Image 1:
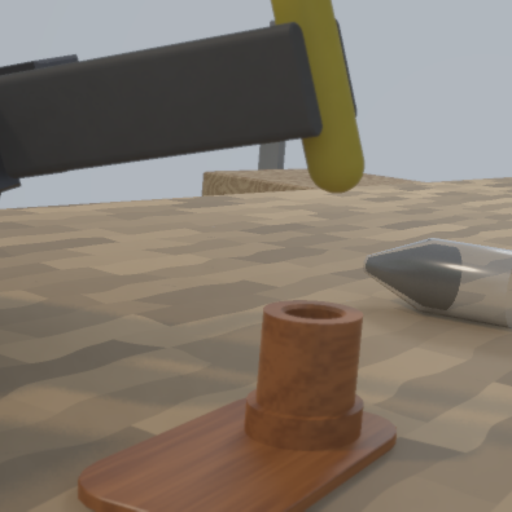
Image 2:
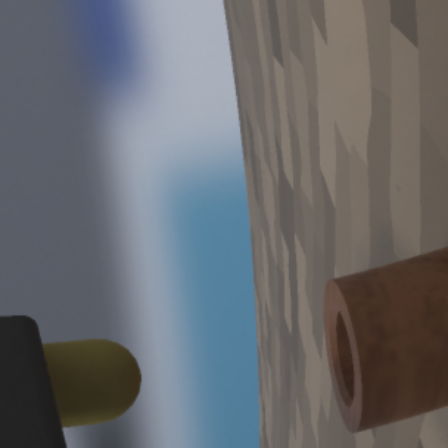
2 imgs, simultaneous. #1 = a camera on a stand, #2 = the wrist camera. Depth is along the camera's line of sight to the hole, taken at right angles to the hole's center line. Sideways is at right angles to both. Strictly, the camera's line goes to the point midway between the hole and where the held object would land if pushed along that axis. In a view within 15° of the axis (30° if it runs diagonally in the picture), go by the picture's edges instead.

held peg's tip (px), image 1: (342, 192)
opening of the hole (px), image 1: (313, 311)
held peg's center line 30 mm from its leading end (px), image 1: (312, 55)
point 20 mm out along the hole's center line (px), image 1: (321, 223)
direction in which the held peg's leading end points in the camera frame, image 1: [0.17, 0.96, 0.21]
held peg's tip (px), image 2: (139, 375)
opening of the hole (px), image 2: (341, 356)
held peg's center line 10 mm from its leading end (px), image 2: (67, 384)
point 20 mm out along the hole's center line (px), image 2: (195, 386)
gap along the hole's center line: 27 mm
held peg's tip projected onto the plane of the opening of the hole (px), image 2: (334, 338)
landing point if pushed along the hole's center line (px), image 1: (330, 314)
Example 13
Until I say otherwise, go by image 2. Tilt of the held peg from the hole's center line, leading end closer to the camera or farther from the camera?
farther
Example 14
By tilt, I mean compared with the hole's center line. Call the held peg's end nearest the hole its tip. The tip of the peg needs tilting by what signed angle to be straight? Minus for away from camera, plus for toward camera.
+17°
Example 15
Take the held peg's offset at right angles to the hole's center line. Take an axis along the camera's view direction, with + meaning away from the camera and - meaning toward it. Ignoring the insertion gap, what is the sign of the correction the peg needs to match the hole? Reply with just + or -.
-
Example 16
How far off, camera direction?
3 mm too far from the camera.
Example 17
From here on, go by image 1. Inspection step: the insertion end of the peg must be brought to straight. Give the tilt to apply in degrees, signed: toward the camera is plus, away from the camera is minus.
4°
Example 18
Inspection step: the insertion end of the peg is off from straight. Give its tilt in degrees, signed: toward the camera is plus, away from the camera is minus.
-4°
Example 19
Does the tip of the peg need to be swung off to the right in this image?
No.
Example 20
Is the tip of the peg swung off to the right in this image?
Yes.
